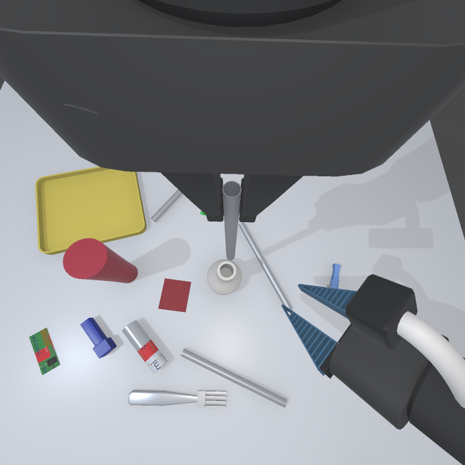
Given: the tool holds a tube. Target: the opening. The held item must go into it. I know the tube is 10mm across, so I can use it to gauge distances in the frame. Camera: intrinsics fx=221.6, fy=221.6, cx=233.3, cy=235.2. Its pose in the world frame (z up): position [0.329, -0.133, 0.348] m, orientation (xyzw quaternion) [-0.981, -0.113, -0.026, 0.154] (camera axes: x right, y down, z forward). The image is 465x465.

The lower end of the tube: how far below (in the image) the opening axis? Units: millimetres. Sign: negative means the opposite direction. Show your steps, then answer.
Bottom at (230, 256), opening at (226, 270)
Gap along the axis ≈ 11.7 mm
Pushed straight in, it lands at (229, 258)
Its miss has a component of 12.5 px toward the top of the picture
Scale that way ≈ 0.81 px/mm
Offset = 12.5 / 0.81 = 15.4 mm
Answer: -15.4

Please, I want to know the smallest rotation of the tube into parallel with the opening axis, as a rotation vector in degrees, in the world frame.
[0, 4, 0]

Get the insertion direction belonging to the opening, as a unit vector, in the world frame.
[0.00, 0.00, -1.00]

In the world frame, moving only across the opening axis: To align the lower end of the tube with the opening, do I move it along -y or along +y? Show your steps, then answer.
Move right ≈ -3.7 mm, along [0.98, 0.21, 0.00]
Move toward the bottom of the picture ≈ 15.5 mm, along [0.21, -0.98, 0.00]
y: -3.7 × 0.21 + 15.5 × -0.98 = -16.0 mm
Answer: -y
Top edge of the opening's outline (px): (226, 263)
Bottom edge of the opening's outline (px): (226, 277)
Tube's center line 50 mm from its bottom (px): (230, 244)
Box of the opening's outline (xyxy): [219, 263, 233, 277]
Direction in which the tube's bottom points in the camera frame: [-0.02, 0.31, 0.95]
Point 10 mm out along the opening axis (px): (227, 269)
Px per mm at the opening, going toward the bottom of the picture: 0.8
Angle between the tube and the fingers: 0°
